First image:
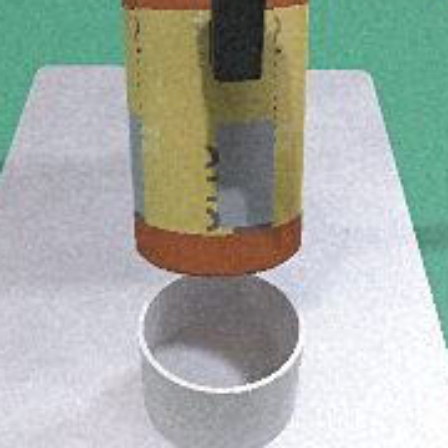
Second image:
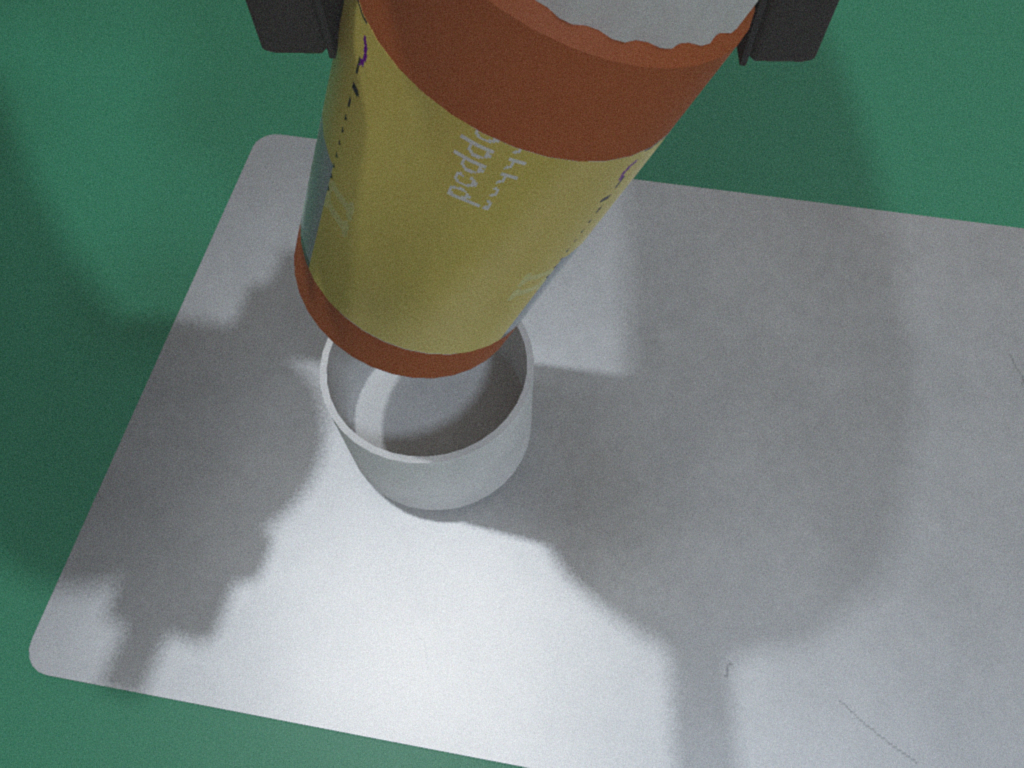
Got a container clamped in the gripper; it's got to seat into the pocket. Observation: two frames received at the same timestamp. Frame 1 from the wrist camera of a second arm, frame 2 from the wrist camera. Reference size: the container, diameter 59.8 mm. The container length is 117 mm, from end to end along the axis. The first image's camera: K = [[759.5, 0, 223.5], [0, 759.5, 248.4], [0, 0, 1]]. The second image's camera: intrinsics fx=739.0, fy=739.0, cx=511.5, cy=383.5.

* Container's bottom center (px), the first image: (218, 246)
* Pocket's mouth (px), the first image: (221, 324)
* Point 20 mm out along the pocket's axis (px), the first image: (222, 289)
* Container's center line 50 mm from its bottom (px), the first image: (216, 108)
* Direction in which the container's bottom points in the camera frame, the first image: [0.01, 0.93, 0.37]
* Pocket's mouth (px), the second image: (427, 363)
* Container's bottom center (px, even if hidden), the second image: (410, 277)
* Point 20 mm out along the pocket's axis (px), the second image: (420, 329)
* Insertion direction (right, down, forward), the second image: [0.00, 0.46, 0.89]
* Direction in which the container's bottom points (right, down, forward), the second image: [-0.36, 0.40, 0.84]
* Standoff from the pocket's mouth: 43.1 mm
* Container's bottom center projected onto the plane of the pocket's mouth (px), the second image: (427, 358)
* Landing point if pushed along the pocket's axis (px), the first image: (217, 324)
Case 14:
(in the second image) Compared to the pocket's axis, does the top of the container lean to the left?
No
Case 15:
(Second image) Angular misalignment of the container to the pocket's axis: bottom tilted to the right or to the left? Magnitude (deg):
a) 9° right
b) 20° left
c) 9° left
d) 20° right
b
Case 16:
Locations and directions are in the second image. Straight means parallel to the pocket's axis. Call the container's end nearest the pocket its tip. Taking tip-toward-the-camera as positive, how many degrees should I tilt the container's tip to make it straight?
7 degrees
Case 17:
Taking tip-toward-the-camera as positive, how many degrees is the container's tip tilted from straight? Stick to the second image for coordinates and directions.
-7 degrees
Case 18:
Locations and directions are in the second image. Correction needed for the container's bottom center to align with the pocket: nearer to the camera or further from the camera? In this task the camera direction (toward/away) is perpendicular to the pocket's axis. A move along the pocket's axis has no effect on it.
Nearer
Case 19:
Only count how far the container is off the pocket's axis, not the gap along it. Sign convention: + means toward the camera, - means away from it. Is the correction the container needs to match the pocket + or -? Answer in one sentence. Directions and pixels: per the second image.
The correction is +.
